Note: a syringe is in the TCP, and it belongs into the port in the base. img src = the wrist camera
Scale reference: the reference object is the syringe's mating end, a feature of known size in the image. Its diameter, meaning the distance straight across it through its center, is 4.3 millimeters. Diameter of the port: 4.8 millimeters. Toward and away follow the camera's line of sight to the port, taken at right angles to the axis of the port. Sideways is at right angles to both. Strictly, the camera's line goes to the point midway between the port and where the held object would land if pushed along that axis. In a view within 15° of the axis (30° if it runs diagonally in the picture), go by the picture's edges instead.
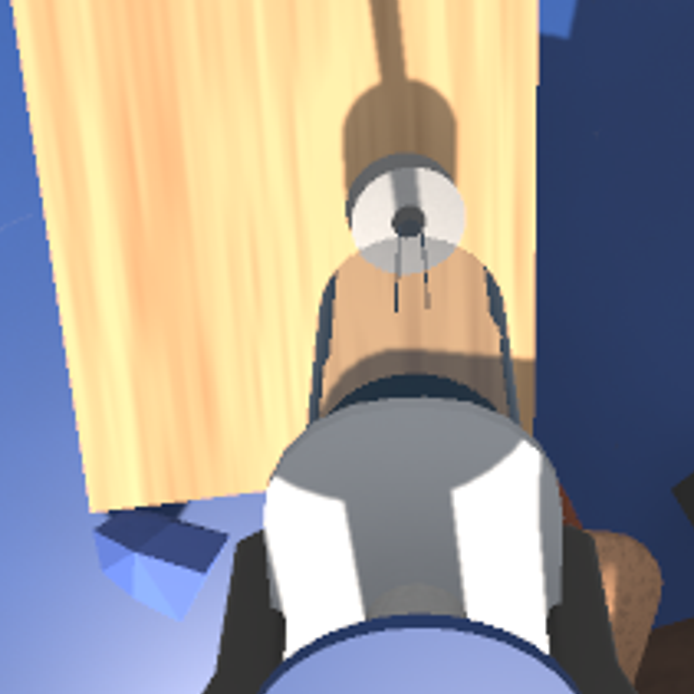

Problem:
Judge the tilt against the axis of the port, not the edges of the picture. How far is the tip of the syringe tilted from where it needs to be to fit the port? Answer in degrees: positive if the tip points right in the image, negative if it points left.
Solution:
+10°

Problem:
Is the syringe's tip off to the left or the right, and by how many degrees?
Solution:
The right, 10°

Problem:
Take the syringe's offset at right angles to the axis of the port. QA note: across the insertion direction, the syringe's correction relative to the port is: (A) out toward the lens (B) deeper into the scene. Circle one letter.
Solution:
A

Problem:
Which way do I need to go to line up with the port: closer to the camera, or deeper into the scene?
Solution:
Closer to the camera.
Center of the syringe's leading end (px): [410, 230]
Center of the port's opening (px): [408, 221]
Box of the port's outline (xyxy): [391, 205, 426, 237]
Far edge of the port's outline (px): [415, 236]
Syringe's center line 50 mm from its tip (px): [414, 446]
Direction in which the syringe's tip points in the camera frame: [-0.01, -0.46, 0.89]
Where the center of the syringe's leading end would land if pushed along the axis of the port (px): [410, 229]
